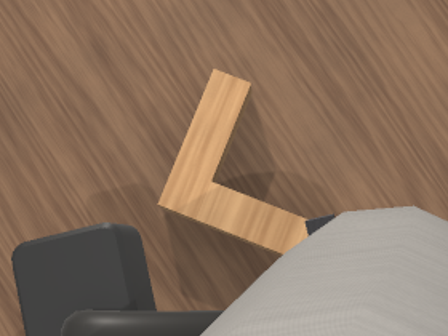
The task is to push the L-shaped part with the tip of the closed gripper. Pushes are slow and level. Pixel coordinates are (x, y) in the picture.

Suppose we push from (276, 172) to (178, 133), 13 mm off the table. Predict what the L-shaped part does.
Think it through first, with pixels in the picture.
In the picture, it goes mostly left.
The center of mass is at (233, 184).
The push's line passes above the center of mass.
Pushing left, above the center of mass, turns it counterclockwise.
Answer: It slides, and turns counterclockwise by about 25° (seen from above).
